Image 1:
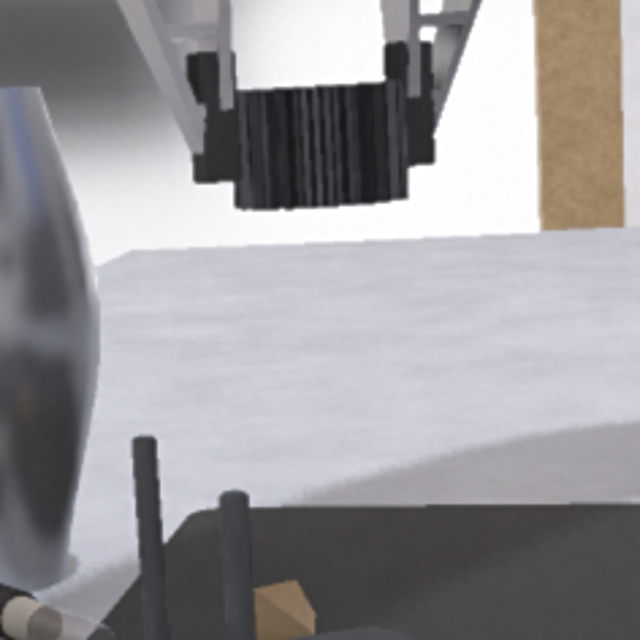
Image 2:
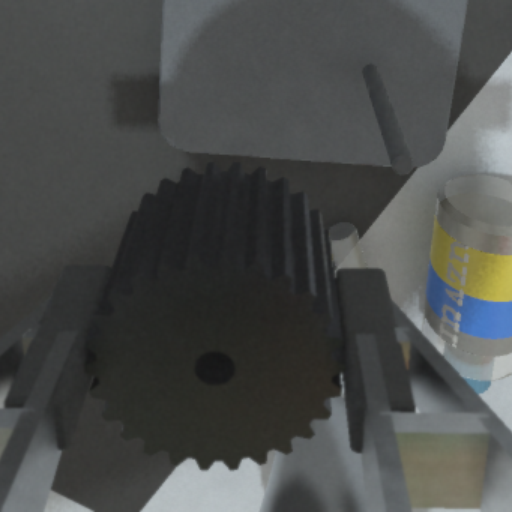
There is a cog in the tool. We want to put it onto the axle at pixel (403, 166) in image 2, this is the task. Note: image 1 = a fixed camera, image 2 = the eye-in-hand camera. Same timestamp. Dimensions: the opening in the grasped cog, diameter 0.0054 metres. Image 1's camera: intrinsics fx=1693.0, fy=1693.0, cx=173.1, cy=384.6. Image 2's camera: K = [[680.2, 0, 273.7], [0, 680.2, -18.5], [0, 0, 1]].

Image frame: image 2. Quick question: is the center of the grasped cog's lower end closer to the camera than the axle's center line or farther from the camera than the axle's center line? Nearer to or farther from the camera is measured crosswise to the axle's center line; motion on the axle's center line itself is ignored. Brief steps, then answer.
Image 2: leading end at [227, 255], axle at [403, 166]
Image 1: leading end at [321, 203], axle at [143, 437]
Let g be the gap along the axis, d the offset away from image 2's camera, and s the offset to the right in image 2
s ≈ -35.3 mm
In image 2 it looks 4.9 mm out along the axis: 0.52 g + 0.83 d + 0.18 s = 4.9
In image 1 it looks 42.9 mm out along the axis: 0.98 g + 0.17 d - 0.09 s = 42.9
Solving: g = 42.8 mm, d = -13.3 mm
So: closer
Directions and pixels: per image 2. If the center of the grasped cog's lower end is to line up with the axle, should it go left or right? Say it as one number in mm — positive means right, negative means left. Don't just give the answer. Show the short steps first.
Leading end at [227, 255], axle at [403, 166]
Gap along the axis ≈ 42.8 mm
Pushed straight on, it lands at [240, 132]
Its miss has a component of 157.0 px left
Scale that way ≈ 4.45 px/mm
Offset = 157.0 / 4.45 = 35.3 mm
So: +35.3
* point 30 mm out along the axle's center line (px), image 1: [133, 284]
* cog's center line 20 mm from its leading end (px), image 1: [316, 99]
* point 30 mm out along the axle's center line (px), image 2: [432, 251]
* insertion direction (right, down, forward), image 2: [0.00, -0.26, 0.97]
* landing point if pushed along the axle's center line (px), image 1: [332, 420]
